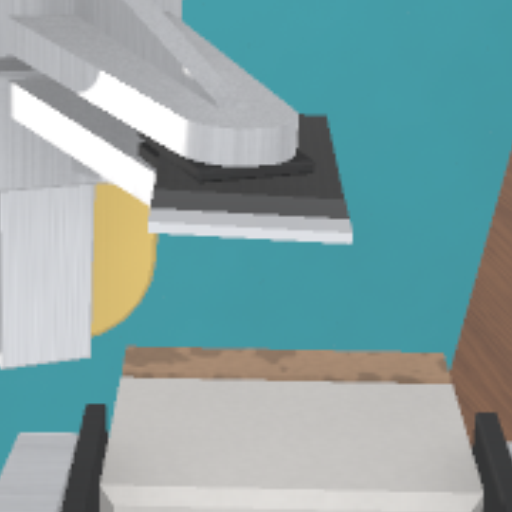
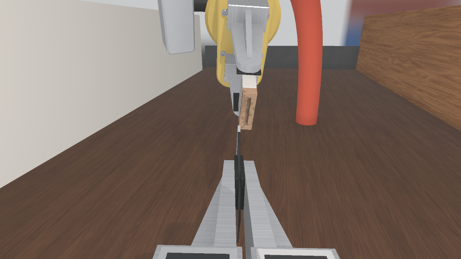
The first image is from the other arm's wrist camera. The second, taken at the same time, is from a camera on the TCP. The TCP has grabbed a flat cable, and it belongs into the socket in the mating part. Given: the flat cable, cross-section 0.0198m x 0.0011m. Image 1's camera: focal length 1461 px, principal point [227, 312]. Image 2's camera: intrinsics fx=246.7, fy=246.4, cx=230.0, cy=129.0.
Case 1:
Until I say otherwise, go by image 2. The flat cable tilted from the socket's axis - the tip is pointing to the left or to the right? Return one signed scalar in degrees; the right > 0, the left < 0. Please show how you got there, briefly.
Tip at [238, 140]
30 mm back along its center line: [238, 198]
If it were straight, that would be at [238, 198]
The difference has a component of 0.2 px to the left
At about 2.59 px/mm, that's 0.2 / 2.59 = 0.1 mm
Its back end leans asin(0.1 / 30) = 0° that way
Answer: 0
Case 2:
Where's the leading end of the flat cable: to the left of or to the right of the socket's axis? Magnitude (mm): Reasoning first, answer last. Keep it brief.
Tip at [238, 140], socket at [247, 112]
Gap along the axis ≈ 23.3 mm
Pushed straight in, it lands at [237, 108]
Its miss has a component of 9.4 px to the left
Scale that way ≈ 1.85 px/mm
Offset = 9.4 / 1.85 = 5.1 mm
Answer: Left, 5.1 mm
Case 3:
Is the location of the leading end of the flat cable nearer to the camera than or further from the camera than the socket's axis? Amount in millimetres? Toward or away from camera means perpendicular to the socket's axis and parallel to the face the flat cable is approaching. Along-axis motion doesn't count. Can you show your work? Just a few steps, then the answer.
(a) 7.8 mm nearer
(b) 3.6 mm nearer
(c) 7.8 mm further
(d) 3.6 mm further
Image 2: tip at [238, 140], socket at [247, 112]
Image 1: tip at [250, 233], socket at [283, 389]
Let g be the gap along the axis, d the offset away from image 2's camera, and s the offset to the right in image 2
s ≈ -5.1 mm
In image 2 it looks 12.8 mm out along the axis: 0.67 g + 0.74 d + 0.02 s = 12.8
In image 1 it looks -2.6 mm across the axis (right is positive): 0.98 d - 0.18 s = -2.6
Solving: g = 23.2 mm, d = -3.6 mm
Answer: b
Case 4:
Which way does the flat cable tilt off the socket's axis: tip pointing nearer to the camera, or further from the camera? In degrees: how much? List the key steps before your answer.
If it were straight, the flat cable would be seen about 48° from end-on
It's seen about 48° from end-on
Its back end leans 48 - 48 = 0°
Answer: 0°
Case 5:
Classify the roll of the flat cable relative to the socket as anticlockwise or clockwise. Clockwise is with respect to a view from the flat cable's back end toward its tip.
Anticlockwise
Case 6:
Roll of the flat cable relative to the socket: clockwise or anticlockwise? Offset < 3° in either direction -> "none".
none
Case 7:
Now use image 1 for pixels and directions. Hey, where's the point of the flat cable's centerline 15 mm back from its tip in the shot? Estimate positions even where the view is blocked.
[248, 184]
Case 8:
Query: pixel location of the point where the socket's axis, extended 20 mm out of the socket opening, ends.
[279, 298]
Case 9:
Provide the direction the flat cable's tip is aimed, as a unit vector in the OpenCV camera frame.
[0.00, 0.39, -0.92]
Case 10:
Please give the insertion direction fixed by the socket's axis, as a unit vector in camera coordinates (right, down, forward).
[-0.02, 0.39, -0.92]
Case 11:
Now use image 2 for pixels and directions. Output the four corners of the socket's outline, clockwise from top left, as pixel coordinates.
[247, 98], [251, 98], [247, 126], [243, 126]
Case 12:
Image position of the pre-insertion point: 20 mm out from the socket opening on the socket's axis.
[248, 140]
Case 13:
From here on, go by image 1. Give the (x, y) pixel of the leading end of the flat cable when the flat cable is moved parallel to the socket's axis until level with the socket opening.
[249, 329]
